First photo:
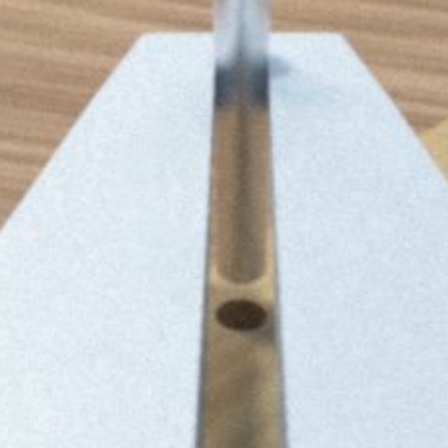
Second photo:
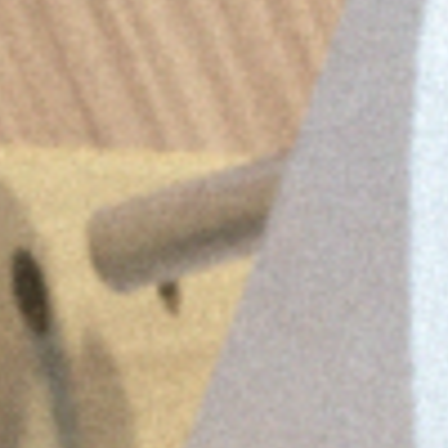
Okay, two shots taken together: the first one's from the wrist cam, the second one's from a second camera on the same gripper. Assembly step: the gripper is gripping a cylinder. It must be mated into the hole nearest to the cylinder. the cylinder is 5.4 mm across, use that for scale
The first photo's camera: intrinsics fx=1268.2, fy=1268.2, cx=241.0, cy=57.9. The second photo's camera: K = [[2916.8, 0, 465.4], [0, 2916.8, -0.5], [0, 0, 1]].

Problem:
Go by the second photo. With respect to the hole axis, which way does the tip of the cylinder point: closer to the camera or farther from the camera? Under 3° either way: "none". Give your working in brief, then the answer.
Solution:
If it were straight, the cylinder would be seen about 70° from end-on
It's seen about 69° from end-on
Its tail end leans 70 - 69 = 1° closer to the camera, so its tip points farther from the camera
Answer: none

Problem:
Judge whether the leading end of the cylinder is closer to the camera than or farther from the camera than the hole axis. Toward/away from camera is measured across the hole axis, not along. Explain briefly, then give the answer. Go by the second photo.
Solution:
The second photo: tip at x=103, y=253, hole at x=31, y=292
The first photo: tip at x=241, y=271, hole at x=241, y=314
Let g be the gap along the axis, d the offset away from the second photo's camera, and s the offset downward in the second photo
s ≈ -1.1 mm
In the second photo it looks 4.7 mm out along the axis: 0.93 g + 0.36 d = 4.7
In the first photo it looks -0.2 mm across the axis (right is positive): 0.59 d + 0.81 s = -0.2
Solving: g = 4.6 mm, d = 1.2 mm
Answer: Farther
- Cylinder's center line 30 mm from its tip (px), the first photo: x=241, y=18
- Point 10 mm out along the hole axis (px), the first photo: x=244, y=238
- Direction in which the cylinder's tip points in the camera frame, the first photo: [0.00, 0.89, 0.45]
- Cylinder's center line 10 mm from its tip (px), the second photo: x=257, y=205
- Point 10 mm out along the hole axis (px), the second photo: x=187, y=249
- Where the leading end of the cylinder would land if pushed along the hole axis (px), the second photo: x=33, y=273
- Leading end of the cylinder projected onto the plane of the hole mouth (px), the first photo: x=239, y=305

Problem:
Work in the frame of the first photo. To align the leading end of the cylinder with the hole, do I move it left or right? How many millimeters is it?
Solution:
Right, 0.2 mm
